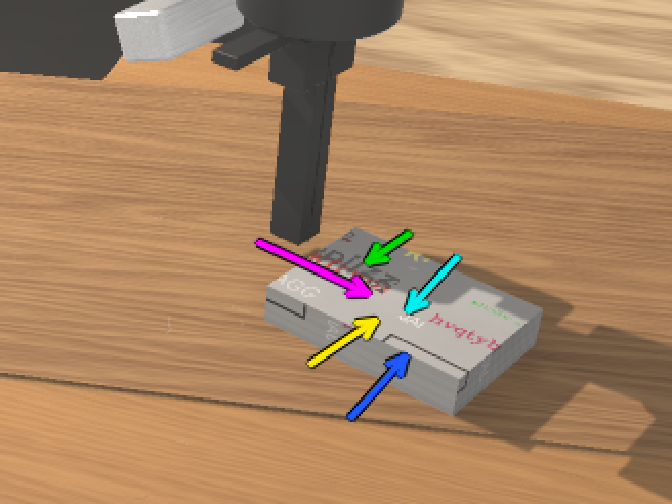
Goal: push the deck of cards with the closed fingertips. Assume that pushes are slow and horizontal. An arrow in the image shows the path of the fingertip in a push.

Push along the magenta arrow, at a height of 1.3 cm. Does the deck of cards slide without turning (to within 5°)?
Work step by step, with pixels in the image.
The push goes from (259, 242) to (367, 292).
In the image, it goes mostly right.
The center of mass is at (400, 314). Projected to the push's height, it's at (401, 308).
The push's line passes through the center of mass.
Pushing right, through the center of mass, slides it with almost no turn.
Answer: Yes.
